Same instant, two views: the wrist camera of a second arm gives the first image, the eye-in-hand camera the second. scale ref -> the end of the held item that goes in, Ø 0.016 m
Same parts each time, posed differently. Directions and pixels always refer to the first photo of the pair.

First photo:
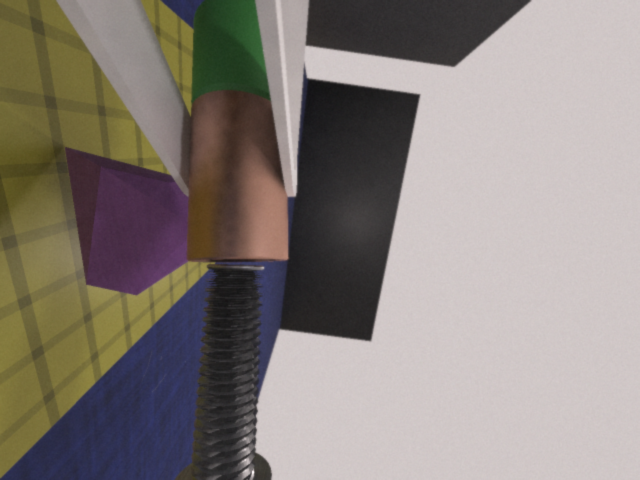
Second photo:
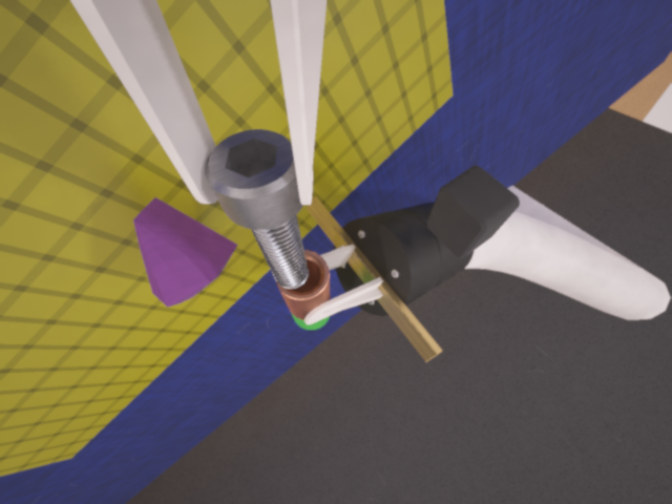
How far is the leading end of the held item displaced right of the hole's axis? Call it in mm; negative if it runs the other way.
-0.9
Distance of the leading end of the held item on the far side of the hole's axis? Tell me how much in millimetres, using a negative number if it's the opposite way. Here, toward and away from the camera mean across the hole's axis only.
+4.8
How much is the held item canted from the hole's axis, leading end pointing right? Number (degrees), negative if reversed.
+3
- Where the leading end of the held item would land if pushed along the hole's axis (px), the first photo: (236, 261)

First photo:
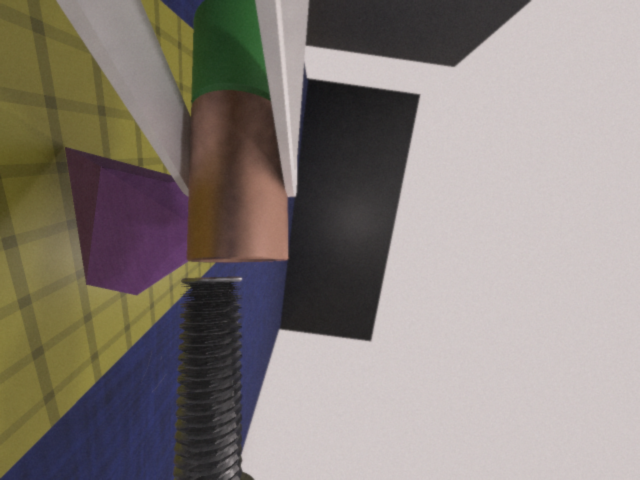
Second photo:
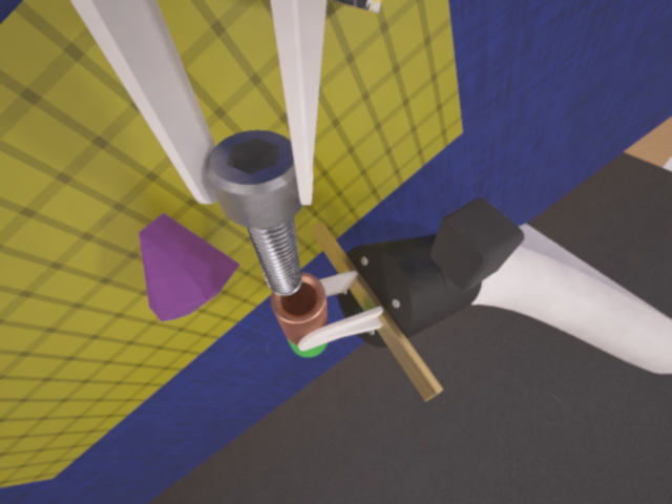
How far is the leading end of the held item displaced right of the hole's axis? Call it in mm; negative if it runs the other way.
-6.9
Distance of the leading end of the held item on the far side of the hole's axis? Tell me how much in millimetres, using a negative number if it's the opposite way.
+4.8
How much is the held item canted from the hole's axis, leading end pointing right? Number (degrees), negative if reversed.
0
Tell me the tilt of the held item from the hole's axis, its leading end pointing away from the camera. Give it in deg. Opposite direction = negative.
+2
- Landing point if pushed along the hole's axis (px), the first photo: (212, 261)

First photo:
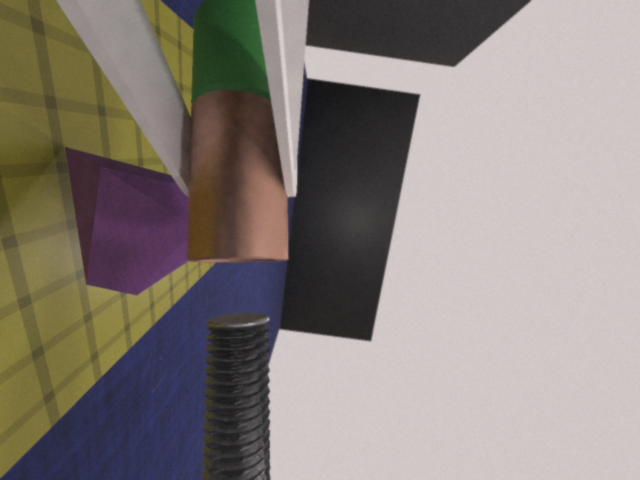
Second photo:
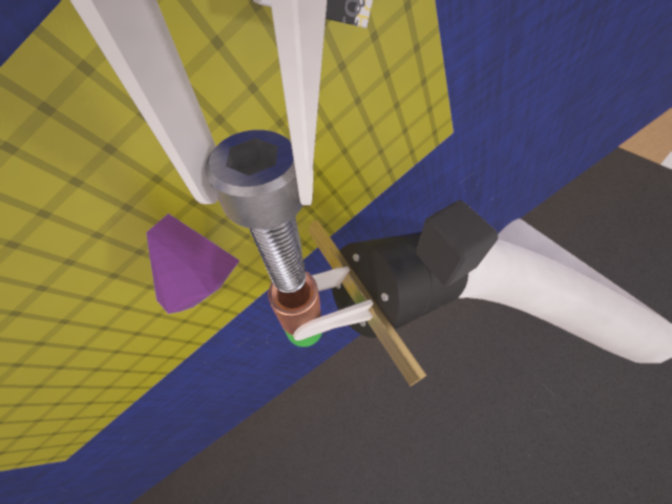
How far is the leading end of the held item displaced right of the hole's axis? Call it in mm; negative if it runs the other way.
-0.1
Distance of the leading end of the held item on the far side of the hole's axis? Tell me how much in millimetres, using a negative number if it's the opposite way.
-0.2
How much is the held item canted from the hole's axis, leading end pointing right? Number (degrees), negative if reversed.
0
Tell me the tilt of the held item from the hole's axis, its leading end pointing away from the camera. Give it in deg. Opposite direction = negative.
0
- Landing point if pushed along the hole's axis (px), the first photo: (239, 260)
